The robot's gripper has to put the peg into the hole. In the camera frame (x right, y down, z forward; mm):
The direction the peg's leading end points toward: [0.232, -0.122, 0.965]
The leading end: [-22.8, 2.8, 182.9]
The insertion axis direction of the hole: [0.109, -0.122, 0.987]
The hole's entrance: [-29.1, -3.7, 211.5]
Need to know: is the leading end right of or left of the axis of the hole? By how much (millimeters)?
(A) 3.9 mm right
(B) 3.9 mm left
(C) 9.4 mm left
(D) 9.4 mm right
D

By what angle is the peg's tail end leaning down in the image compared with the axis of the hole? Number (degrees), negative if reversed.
0

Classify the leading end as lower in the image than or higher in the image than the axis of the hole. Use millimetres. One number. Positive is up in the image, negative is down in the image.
-2.9

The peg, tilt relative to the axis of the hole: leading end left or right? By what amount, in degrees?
7° right
